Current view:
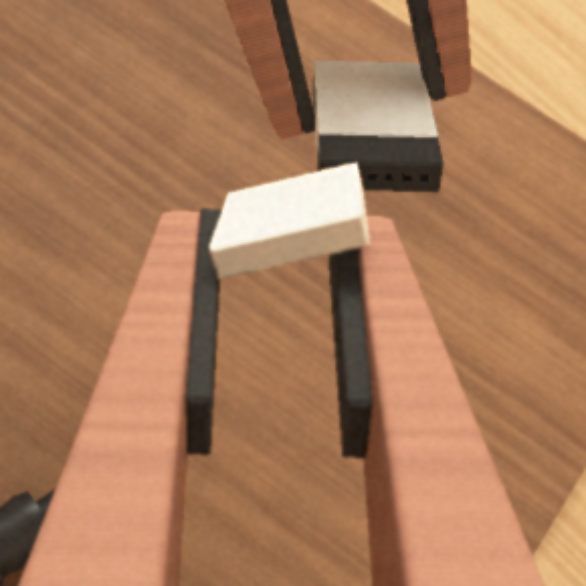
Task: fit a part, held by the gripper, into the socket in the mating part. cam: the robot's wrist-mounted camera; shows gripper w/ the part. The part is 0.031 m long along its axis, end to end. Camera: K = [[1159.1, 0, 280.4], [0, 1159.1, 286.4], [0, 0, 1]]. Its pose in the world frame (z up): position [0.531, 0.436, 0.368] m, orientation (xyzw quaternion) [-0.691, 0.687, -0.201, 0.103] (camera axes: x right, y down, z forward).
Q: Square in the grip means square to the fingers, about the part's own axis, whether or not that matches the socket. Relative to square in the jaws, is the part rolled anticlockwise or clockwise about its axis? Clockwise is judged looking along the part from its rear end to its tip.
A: Anticlockwise
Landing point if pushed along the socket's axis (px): [294, 117]

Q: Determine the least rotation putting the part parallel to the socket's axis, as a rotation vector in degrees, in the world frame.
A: [1, -19, 5]

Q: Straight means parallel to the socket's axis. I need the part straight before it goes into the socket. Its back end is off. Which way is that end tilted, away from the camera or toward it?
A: Toward the camera.

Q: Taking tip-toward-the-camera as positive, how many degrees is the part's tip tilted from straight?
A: -20 degrees

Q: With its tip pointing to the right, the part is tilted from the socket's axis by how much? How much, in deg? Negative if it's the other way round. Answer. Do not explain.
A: 1

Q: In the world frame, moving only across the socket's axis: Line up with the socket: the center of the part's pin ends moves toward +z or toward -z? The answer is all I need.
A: -z

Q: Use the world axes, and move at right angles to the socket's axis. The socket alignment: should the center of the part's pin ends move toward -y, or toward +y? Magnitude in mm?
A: 14 mm -y
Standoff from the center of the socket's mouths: 16 mm
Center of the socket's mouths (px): [380, 177]
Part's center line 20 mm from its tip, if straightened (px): [300, 272]

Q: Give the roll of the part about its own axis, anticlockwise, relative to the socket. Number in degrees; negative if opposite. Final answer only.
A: 17

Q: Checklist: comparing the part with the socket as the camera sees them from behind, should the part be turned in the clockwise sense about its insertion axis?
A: Yes

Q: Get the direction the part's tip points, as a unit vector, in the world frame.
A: [0.68, -0.15, -0.72]
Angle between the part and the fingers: 20 degrees

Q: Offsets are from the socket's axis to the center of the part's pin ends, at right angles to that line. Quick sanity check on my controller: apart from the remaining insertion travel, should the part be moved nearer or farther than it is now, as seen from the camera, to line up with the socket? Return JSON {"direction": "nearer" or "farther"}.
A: {"direction": "farther"}

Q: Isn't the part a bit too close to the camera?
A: Yes
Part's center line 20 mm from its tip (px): [292, 219]
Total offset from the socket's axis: 16 mm
